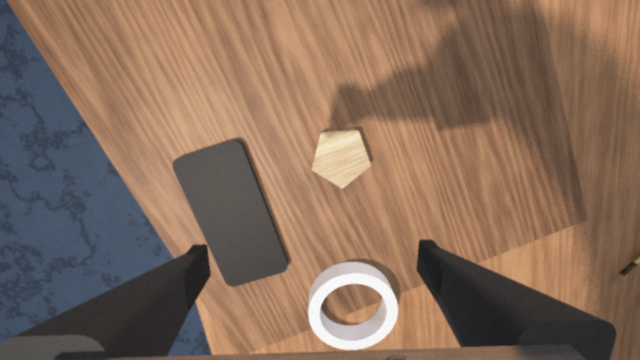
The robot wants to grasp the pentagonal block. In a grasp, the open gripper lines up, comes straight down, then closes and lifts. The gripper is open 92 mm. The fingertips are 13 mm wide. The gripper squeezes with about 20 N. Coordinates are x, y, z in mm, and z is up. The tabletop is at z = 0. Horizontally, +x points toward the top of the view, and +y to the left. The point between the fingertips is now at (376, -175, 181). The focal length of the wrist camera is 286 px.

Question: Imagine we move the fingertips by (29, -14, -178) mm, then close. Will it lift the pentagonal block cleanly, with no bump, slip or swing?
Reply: Yes

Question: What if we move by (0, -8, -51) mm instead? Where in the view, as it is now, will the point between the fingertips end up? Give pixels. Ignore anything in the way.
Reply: (326, 214)

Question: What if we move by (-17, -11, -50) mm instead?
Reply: (331, 240)

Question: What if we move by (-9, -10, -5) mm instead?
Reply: (334, 268)

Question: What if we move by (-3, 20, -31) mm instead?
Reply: (277, 235)

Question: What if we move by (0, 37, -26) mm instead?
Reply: (243, 233)

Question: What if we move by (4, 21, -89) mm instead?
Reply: (284, 190)

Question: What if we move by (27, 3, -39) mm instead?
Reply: (308, 176)

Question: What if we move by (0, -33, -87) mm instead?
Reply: (358, 196)
